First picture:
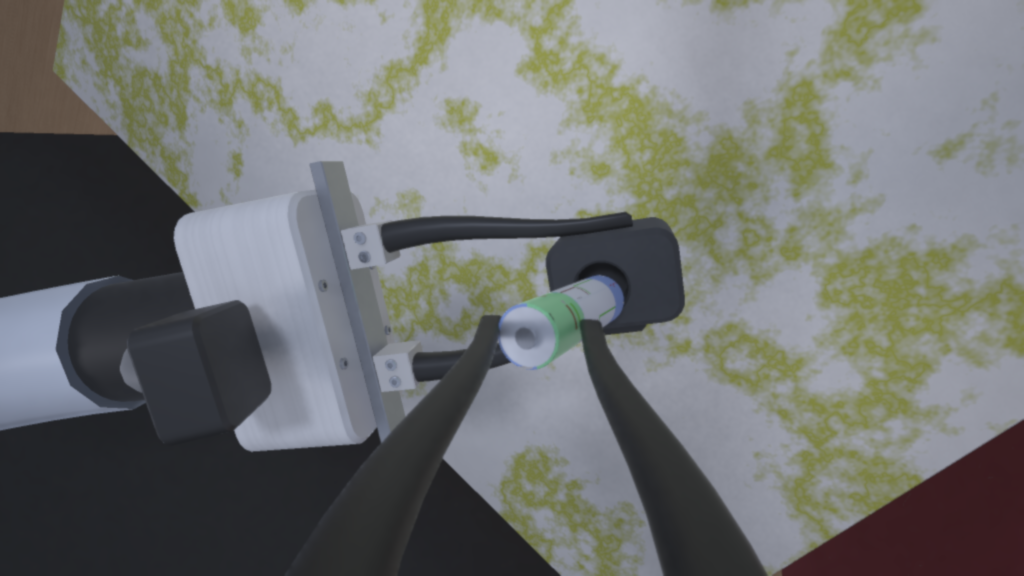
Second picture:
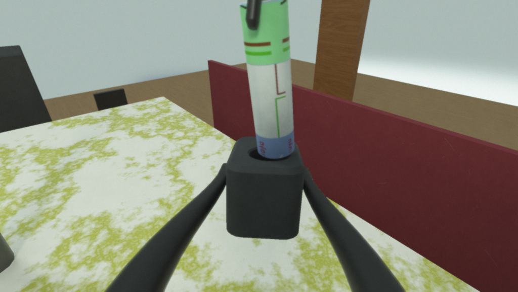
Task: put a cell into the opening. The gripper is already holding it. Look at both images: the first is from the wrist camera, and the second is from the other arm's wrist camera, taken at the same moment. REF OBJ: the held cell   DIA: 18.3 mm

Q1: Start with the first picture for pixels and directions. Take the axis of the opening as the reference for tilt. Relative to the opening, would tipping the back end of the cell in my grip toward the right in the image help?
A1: Yes
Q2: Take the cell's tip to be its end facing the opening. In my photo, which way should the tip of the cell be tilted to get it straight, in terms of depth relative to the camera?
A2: Toward the camera
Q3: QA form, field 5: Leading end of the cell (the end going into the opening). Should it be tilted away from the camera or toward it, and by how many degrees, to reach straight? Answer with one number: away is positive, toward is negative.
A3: -2.8°
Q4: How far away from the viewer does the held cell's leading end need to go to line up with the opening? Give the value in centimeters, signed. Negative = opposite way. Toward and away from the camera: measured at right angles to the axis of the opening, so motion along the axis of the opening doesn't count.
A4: -0.34
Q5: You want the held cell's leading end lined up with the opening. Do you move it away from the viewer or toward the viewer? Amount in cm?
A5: 0.34 cm toward
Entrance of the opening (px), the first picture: [601, 288]
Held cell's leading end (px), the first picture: [600, 299]
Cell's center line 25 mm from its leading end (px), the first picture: [577, 310]
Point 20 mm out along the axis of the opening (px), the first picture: [598, 302]
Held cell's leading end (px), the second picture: [276, 148]
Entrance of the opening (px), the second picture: [269, 153]
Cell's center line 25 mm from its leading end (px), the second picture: [271, 101]
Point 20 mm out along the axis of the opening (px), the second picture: [271, 114]
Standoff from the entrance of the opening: 0.28 cm
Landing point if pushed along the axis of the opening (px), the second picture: [275, 154]
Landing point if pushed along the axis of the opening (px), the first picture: [600, 297]
